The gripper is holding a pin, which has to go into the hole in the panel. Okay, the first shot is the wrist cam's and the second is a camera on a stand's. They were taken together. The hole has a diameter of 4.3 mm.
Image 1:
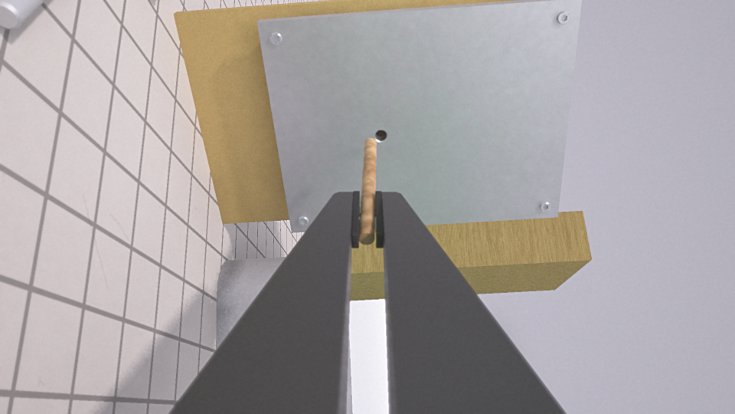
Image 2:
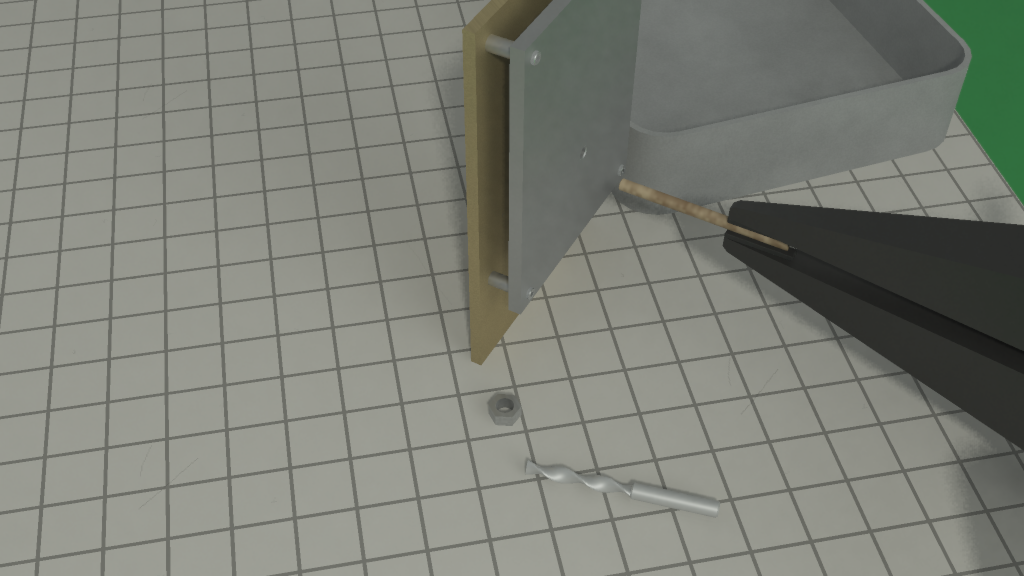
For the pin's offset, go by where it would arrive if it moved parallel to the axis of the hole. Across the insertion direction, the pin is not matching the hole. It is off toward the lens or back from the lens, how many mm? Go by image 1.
Toward the lens, 4.1 mm.
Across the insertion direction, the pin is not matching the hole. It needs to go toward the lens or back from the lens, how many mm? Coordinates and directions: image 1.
Back from the lens, 4.1 mm.
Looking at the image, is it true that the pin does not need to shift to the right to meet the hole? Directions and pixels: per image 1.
No
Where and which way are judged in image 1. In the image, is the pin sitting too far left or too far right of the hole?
Left
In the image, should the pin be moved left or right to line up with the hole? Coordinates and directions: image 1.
Right
